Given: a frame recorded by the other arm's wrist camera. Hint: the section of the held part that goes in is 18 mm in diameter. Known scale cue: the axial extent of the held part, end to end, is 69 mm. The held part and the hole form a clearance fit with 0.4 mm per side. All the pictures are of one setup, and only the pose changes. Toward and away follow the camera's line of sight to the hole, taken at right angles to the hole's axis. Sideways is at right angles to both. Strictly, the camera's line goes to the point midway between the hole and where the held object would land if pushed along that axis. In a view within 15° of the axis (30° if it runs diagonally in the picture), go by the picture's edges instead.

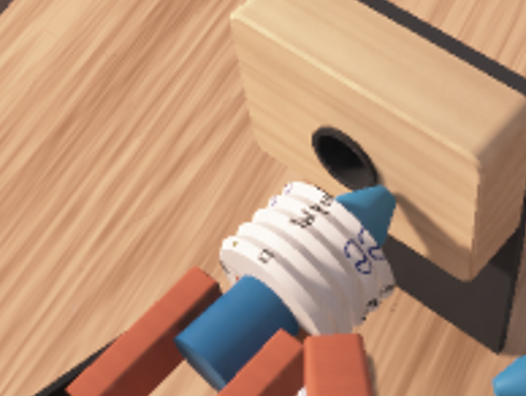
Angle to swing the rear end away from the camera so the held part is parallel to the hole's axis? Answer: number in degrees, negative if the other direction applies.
-1

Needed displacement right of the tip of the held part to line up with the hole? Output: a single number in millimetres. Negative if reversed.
-15.1
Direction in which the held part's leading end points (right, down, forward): [0.65, -0.65, 0.39]

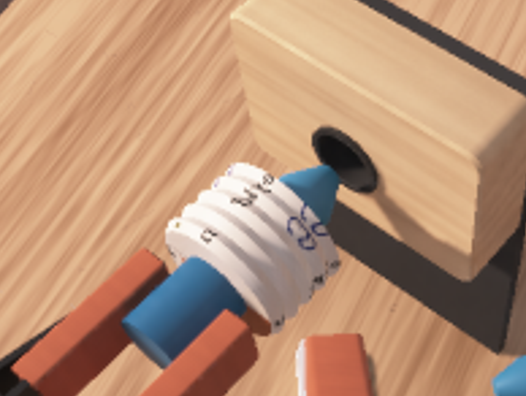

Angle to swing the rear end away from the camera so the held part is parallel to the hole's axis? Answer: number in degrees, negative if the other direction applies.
0

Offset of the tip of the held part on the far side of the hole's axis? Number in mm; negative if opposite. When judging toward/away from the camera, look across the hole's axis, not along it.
0.0

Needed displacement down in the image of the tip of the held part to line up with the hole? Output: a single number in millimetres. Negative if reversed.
0.0
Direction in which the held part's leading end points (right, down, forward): [0.62, -0.67, 0.41]
